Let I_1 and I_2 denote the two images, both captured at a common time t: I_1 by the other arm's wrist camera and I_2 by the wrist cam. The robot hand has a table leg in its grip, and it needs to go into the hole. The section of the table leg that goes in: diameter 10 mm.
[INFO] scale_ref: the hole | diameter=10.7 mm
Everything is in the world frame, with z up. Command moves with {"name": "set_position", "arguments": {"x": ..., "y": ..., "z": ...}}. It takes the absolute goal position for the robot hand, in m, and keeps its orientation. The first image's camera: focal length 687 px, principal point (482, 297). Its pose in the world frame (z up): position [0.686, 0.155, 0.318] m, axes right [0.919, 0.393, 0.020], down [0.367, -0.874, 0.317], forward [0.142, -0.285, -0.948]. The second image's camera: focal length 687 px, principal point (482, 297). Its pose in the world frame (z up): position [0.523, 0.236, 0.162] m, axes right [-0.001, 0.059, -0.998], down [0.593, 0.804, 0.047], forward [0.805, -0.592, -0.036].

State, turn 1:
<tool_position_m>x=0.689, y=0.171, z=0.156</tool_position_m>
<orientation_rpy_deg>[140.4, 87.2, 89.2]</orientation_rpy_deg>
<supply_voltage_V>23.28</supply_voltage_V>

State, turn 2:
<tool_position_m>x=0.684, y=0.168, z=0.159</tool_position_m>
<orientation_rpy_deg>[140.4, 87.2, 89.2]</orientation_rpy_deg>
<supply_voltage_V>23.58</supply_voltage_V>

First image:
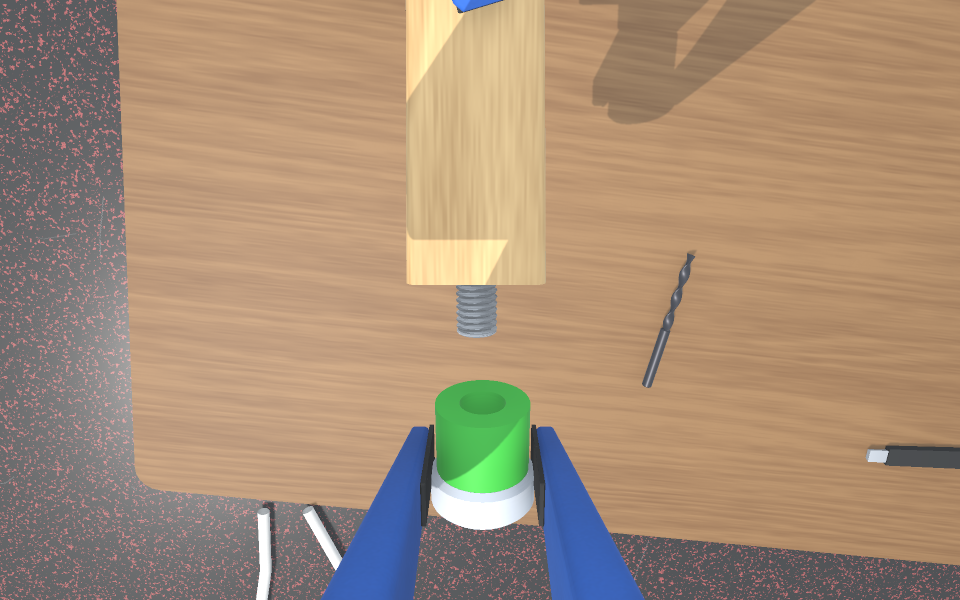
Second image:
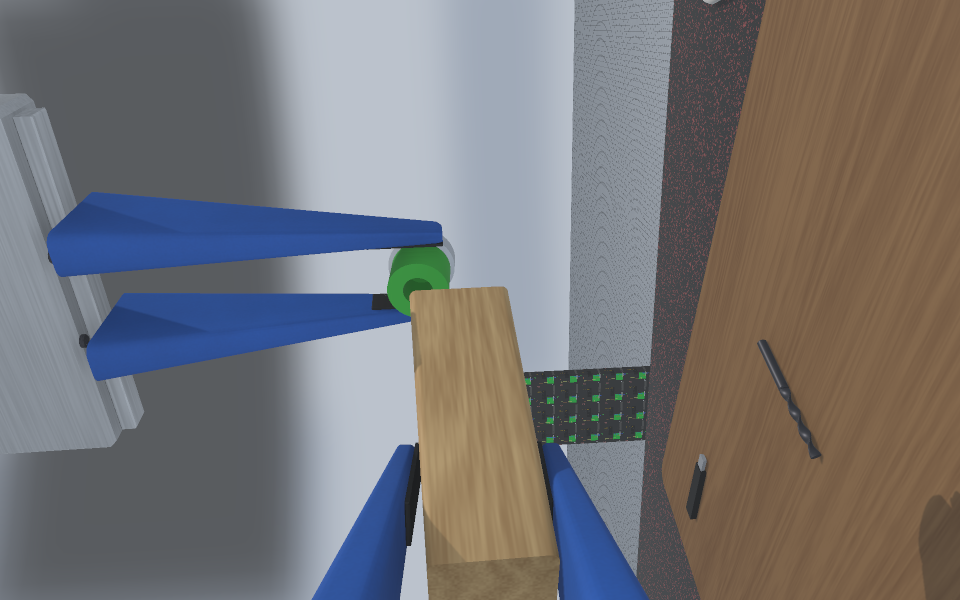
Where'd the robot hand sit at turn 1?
x=0.689, y=0.171, z=0.156
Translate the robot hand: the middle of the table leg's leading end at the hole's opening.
{"name": "set_position", "arguments": {"x": 0.690, "y": 0.157, "z": 0.172}}
